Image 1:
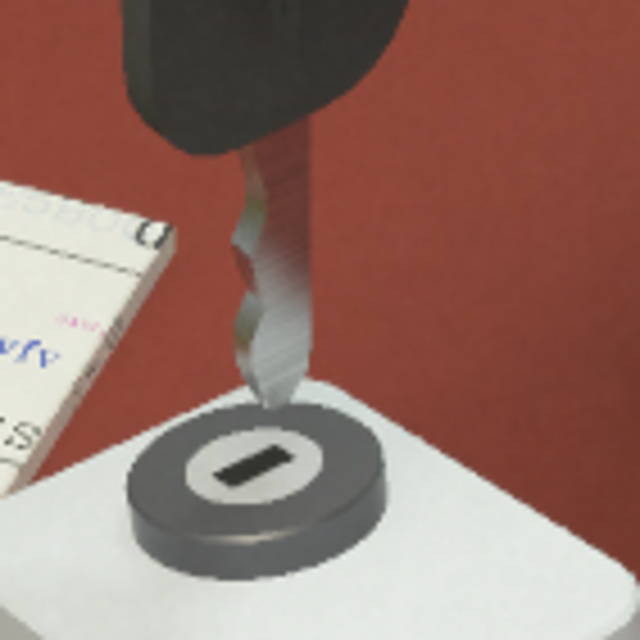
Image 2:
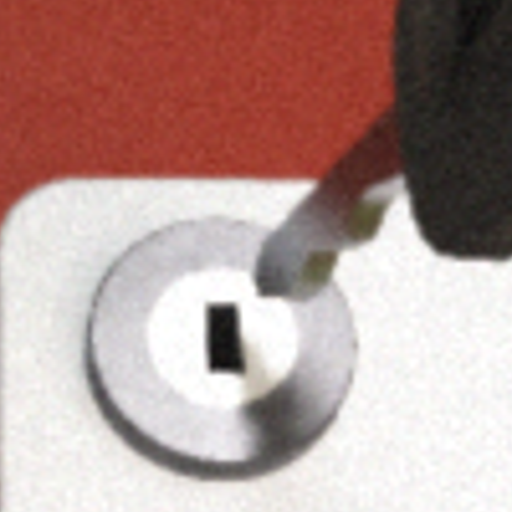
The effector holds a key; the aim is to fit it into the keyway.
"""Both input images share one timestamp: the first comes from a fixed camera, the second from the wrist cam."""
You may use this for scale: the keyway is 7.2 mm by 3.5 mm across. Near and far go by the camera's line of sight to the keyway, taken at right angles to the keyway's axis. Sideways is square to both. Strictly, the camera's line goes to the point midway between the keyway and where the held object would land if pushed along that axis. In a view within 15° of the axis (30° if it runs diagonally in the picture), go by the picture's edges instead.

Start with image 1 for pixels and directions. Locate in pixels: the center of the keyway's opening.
(253, 466)
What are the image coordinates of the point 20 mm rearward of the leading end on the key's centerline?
(270, 217)
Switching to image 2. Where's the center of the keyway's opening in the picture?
(222, 337)
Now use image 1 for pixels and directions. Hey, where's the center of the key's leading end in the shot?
(270, 398)
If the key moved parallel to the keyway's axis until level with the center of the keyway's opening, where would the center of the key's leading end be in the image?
(280, 473)
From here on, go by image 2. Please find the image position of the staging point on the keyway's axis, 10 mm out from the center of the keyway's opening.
(239, 291)
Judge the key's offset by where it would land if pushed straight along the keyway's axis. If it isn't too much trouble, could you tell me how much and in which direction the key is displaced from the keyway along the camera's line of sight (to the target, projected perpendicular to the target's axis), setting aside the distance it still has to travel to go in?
2.0 mm away from the camera
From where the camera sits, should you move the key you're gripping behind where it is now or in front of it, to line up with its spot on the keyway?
In front
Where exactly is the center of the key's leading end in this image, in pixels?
(267, 291)
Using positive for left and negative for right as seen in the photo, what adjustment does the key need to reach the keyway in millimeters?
+2.2 mm
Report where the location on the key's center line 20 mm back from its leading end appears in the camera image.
(364, 193)
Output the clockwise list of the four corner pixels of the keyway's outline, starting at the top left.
(200, 299), (241, 300), (245, 376), (204, 376)
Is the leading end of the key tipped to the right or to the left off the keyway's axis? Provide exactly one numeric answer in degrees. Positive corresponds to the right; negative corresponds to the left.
-12
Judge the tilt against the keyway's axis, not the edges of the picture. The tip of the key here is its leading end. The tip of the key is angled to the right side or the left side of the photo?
It is angled to the left side.
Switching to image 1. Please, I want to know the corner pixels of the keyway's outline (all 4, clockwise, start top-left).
(209, 475), (275, 443), (297, 458), (231, 489)
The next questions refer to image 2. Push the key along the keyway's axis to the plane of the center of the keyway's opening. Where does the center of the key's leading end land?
(254, 326)
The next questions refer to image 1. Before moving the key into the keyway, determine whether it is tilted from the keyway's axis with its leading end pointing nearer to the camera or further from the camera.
further
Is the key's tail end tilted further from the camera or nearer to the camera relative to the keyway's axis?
nearer
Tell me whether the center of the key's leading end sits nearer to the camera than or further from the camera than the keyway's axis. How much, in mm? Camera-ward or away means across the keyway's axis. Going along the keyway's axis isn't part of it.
1.8 mm nearer
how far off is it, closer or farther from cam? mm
closer, 1.8 mm
